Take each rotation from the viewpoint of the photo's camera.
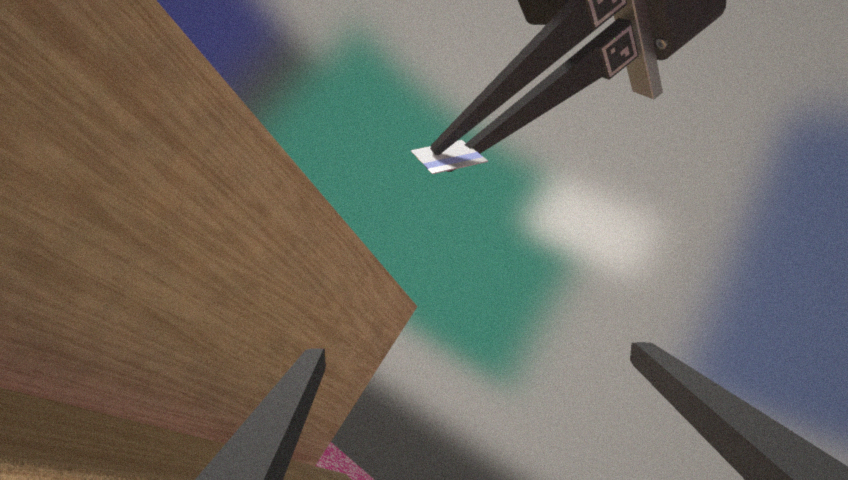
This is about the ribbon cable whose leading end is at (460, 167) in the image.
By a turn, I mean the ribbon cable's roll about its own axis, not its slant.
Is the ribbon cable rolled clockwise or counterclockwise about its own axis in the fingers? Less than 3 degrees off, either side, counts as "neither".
clockwise
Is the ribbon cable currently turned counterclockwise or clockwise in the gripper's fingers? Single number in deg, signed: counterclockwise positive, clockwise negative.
-30
